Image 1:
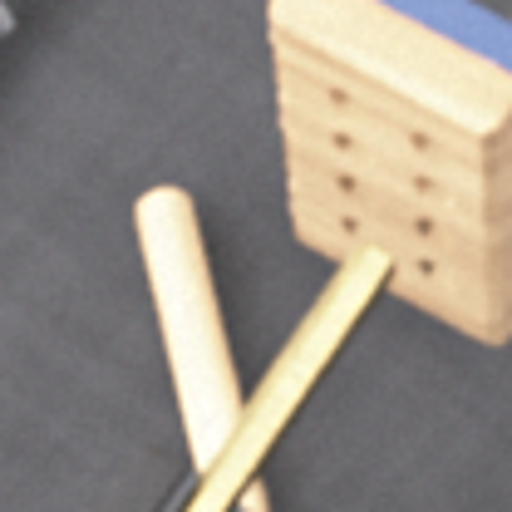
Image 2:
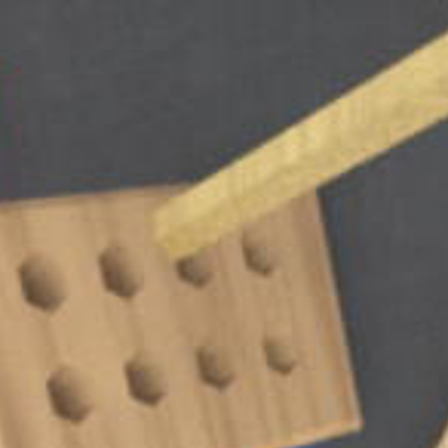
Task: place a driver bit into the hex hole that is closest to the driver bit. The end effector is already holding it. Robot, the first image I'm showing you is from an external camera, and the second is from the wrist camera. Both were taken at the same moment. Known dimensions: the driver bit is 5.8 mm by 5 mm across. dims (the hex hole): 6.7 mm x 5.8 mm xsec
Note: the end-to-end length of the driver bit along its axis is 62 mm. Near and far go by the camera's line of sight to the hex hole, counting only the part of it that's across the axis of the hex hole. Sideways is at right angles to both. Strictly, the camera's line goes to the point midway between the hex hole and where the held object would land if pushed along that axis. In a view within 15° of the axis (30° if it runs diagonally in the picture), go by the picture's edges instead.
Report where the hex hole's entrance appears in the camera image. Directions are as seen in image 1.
(432, 192)
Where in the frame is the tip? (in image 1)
(379, 255)
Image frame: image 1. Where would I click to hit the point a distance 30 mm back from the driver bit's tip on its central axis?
(247, 449)
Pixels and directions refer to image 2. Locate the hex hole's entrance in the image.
(121, 270)
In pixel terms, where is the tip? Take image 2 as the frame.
(172, 233)
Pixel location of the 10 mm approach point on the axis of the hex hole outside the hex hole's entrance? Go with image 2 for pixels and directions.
(179, 239)
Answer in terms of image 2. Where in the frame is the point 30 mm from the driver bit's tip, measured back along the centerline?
(421, 91)
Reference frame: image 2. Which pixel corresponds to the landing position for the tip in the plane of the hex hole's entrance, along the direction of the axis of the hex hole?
(101, 272)
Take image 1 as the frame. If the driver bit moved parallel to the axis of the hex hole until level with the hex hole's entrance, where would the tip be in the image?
(433, 181)
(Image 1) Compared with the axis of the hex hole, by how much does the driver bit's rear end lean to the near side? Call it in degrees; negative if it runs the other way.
-1
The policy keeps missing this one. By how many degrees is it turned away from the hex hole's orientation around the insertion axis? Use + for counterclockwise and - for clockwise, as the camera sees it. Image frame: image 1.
-18°
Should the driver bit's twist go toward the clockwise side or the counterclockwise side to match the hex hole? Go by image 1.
counterclockwise
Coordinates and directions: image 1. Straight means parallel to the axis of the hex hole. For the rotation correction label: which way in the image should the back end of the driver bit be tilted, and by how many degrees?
Left, 2°
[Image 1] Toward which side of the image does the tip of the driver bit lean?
Left
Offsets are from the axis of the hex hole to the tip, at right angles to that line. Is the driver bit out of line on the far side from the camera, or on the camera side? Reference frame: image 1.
On the camera side, 2.8 mm.
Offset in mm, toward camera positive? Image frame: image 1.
2.8 mm
